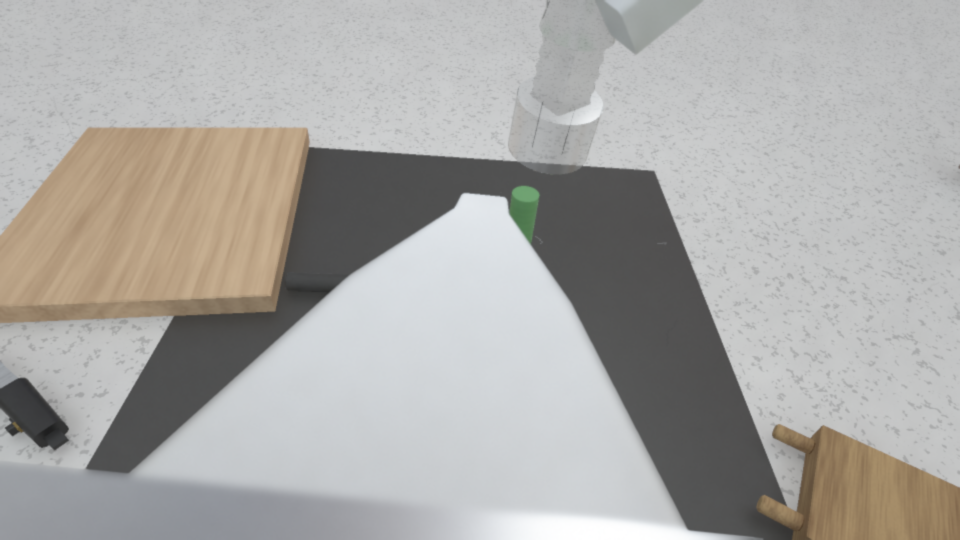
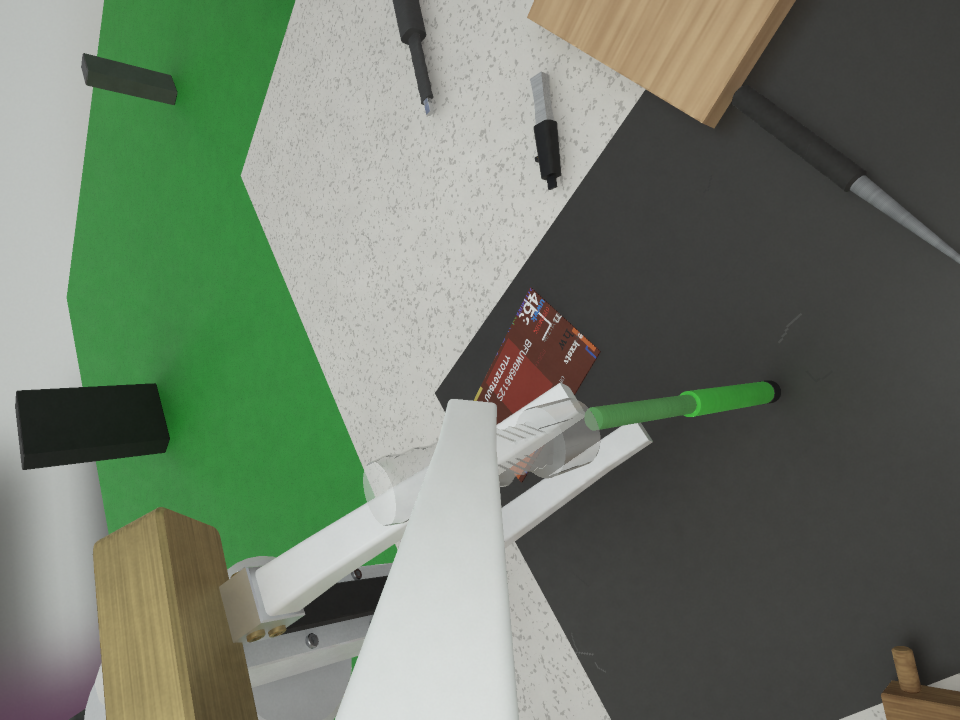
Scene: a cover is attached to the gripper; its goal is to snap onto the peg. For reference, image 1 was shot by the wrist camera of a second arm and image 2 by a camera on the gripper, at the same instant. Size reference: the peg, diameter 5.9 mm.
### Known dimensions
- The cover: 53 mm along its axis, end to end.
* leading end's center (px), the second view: (574, 431)
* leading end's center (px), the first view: (547, 149)
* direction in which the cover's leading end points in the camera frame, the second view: [0.78, -0.15, 0.61]
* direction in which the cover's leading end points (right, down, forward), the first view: [-0.11, 0.64, 0.76]

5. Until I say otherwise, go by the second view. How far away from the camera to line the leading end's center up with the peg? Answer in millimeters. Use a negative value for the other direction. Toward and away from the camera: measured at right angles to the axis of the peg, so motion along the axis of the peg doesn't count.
2.3

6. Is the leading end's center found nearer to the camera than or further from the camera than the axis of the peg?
nearer
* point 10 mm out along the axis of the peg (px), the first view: (531, 153)

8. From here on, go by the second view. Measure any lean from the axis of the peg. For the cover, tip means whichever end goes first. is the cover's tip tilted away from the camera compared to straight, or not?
no

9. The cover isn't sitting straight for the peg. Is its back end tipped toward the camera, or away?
Away
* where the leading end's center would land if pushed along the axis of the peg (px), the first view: (539, 192)
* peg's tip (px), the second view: (593, 418)
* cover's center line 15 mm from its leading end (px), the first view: (564, 82)
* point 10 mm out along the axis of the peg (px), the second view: (567, 422)
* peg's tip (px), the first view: (525, 193)
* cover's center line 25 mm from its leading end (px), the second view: (493, 457)
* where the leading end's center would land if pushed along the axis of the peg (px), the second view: (602, 426)

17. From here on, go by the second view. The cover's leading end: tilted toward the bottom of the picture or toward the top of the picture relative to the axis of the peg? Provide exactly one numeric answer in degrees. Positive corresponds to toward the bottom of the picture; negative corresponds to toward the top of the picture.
-6
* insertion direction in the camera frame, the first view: [-0.07, 0.73, 0.68]

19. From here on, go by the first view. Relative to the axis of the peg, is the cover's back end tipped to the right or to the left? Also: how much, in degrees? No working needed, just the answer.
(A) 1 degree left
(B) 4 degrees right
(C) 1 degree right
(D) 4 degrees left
B

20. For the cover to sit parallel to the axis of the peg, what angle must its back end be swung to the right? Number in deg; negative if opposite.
-4
